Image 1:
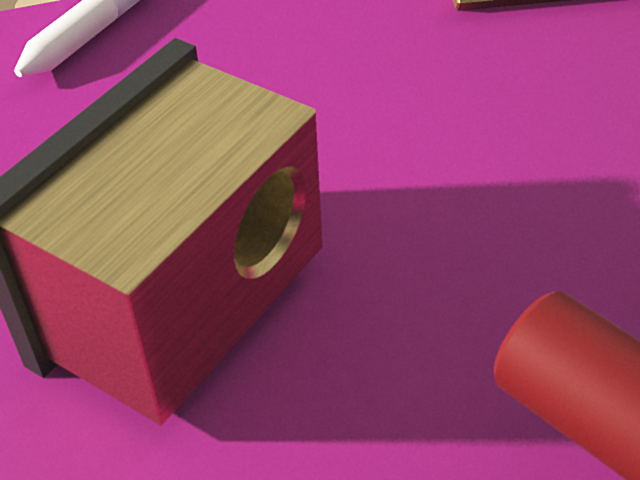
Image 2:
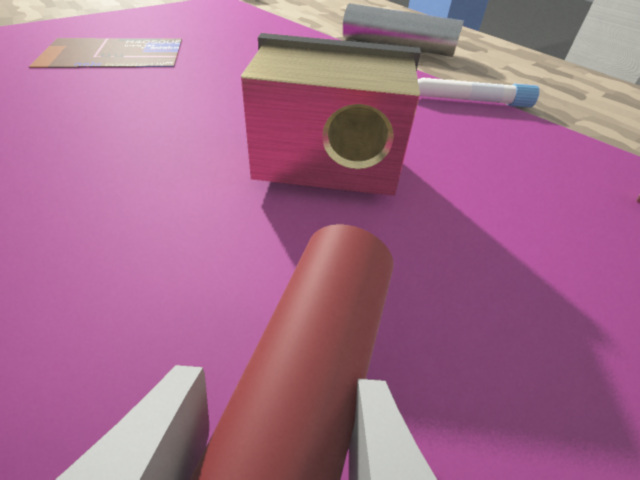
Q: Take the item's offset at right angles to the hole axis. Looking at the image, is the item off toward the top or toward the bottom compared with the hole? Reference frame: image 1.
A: It's off toward the top of the image.
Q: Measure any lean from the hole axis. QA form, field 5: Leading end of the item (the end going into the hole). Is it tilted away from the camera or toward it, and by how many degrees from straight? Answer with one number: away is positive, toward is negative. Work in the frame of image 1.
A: 7°
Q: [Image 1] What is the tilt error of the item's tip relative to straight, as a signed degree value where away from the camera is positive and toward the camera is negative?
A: +7°
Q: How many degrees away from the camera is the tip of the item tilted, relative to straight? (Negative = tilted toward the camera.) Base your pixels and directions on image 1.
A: 7°
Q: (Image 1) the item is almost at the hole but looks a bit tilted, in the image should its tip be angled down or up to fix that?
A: its tip should be angled down.
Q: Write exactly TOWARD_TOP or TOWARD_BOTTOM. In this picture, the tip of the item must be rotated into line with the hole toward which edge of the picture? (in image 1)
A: TOWARD_BOTTOM
